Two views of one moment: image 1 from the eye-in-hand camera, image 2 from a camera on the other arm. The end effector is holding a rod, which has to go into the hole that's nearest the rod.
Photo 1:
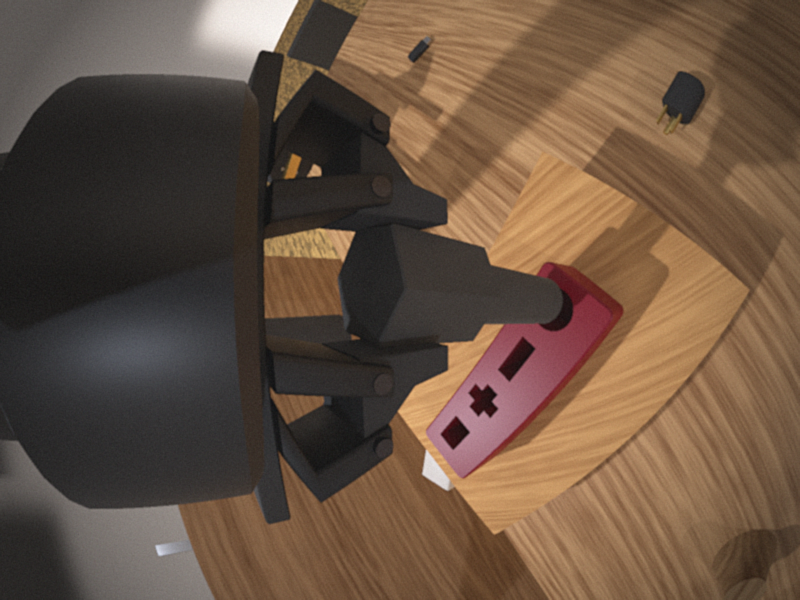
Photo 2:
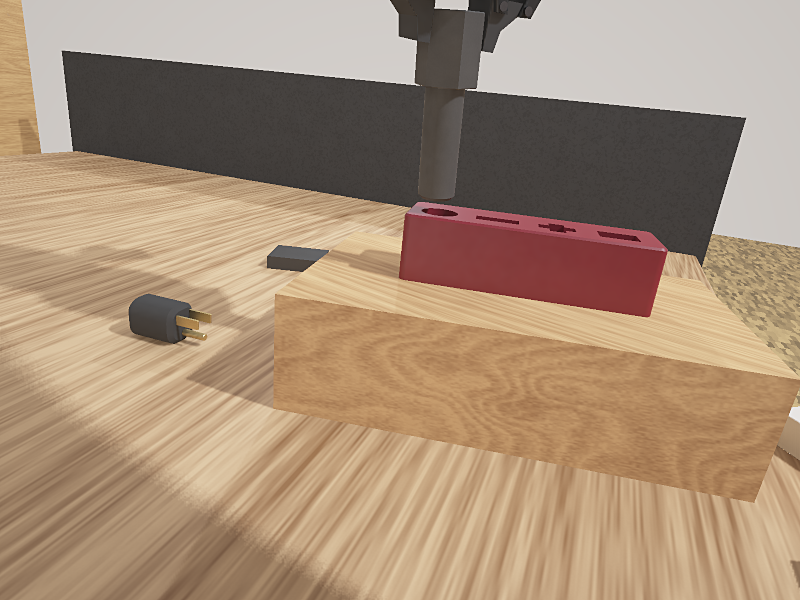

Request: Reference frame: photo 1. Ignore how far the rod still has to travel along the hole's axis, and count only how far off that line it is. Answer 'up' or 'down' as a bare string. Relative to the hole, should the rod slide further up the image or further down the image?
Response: down
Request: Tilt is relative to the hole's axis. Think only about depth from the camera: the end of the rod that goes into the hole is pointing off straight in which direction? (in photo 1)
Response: Toward the camera
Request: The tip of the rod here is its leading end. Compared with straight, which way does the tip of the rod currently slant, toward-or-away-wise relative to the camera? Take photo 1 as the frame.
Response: Toward the camera
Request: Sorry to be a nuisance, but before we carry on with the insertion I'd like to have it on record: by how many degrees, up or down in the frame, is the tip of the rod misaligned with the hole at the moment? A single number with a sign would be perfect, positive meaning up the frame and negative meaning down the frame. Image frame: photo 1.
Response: -5°
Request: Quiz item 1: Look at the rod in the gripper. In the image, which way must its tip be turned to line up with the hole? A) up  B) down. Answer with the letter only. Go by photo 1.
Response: A
